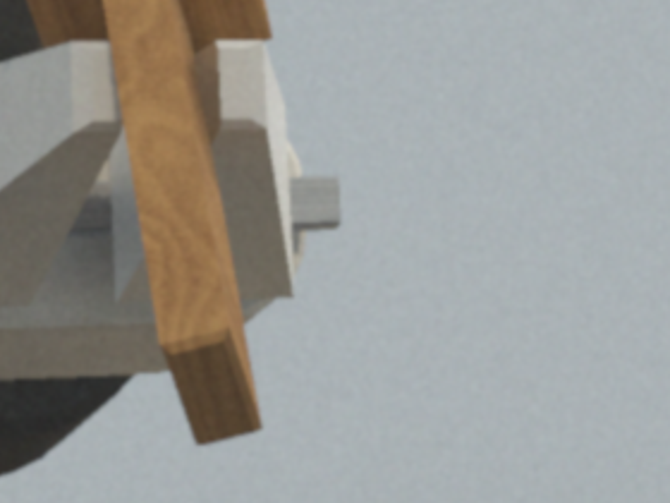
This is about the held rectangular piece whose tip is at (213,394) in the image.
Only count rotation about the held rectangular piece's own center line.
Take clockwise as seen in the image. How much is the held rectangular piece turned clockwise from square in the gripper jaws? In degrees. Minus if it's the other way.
-19
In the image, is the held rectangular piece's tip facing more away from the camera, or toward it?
toward
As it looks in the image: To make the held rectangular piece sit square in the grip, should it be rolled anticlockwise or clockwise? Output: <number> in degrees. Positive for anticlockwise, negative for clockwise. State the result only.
-19
